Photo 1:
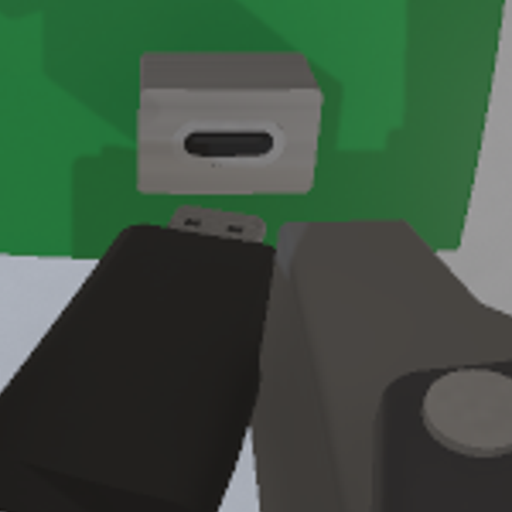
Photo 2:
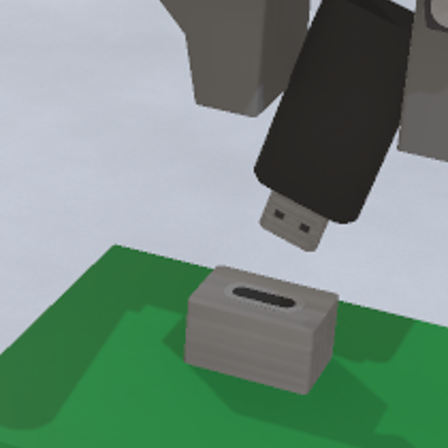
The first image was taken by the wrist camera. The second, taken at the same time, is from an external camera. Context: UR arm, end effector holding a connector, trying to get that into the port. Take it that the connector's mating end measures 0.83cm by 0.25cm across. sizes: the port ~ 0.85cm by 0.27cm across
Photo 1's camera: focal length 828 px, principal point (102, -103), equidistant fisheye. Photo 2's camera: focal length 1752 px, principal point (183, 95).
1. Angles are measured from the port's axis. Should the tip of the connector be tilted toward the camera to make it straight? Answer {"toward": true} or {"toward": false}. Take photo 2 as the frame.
{"toward": true}

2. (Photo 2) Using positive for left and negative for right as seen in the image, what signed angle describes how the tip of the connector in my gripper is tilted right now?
14°

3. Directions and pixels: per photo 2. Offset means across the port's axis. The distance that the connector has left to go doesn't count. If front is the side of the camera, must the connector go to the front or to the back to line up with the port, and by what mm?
To the front, 3.6 mm.
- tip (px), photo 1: (220, 221)
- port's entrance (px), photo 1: (228, 143)
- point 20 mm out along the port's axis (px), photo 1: (251, 269)
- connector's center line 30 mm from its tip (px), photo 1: (110, 440)
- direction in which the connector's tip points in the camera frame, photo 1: [0.33, -0.09, 0.94]
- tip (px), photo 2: (287, 236)
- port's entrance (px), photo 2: (264, 297)
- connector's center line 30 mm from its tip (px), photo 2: (366, 48)
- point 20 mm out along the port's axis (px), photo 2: (277, 156)
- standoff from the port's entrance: 7.3 mm
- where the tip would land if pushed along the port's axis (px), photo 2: (282, 286)
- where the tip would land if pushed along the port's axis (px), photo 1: (215, 180)

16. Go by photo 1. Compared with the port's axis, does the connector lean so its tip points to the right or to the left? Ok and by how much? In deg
right, 15 deg

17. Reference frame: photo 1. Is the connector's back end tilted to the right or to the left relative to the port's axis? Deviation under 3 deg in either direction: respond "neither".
left

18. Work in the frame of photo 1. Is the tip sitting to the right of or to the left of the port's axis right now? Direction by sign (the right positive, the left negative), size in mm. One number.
-1.8

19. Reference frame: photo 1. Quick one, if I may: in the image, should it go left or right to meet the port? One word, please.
right

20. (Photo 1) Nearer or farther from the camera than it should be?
farther
